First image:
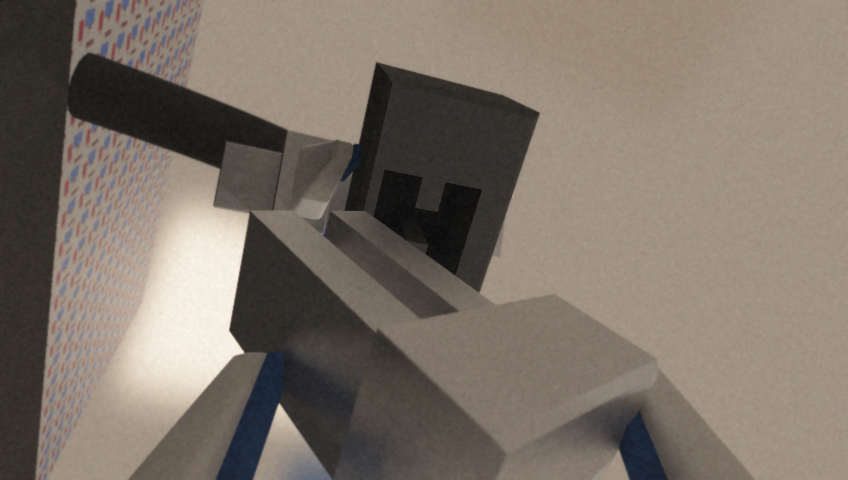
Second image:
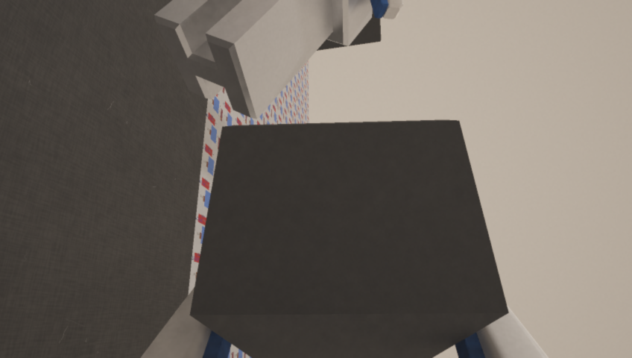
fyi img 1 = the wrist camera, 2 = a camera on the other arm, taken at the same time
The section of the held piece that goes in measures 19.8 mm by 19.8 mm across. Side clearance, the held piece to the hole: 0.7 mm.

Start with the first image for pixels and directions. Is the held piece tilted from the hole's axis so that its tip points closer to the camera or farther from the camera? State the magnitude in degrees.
closer, 12°
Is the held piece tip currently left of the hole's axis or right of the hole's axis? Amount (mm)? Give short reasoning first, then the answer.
Tip at (297, 265), hole at (421, 226)
Gap along the axis ≈ 24.4 mm
Pushed straight in, it lands at (304, 211)
Its miss has a component of 113.1 px left
Scale that way ≈ 4.84 px/mm
Offset = 113.1 / 4.84 = 23.4 mm
Final answer: left, 23.4 mm
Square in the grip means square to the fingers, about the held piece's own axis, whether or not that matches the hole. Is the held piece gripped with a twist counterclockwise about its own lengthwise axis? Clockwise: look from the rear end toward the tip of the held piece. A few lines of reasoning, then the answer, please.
Across its tip, its midline runs from (286, 314) to (308, 213)
Square in the fingers, that would run from (305, 307) to (287, 217)
So it's rolled about 22° clockwise
Final answer: no
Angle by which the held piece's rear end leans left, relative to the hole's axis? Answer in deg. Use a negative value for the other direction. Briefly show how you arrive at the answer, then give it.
Tip at (297, 265)
30 mm back along its center line: (413, 381)
If it were straight, that would be at (280, 392)
The difference has a component of 129.0 px right
At about 8.96 px/mm, that's 129.0 / 8.96 = 14.4 mm
Its rear end leans asin(14.4 / 30) = 29° that way, so its tip points left
Final answer: -29
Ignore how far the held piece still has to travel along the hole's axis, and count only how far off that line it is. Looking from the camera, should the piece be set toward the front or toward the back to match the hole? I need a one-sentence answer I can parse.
It should be set toward the back.
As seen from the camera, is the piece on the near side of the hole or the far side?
near
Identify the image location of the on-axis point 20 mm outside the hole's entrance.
(439, 269)
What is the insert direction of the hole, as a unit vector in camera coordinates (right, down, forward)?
[-0.16, -0.40, 0.90]
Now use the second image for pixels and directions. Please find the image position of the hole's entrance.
(326, 174)
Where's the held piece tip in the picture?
(206, 72)
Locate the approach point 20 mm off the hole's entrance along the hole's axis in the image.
(325, 89)
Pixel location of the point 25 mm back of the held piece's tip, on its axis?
(274, 6)
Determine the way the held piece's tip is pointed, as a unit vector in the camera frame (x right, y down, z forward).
[-0.52, 0.74, -0.43]
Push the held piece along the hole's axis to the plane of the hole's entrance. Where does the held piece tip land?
(184, 172)
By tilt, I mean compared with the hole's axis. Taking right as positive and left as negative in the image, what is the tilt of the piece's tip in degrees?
-30°
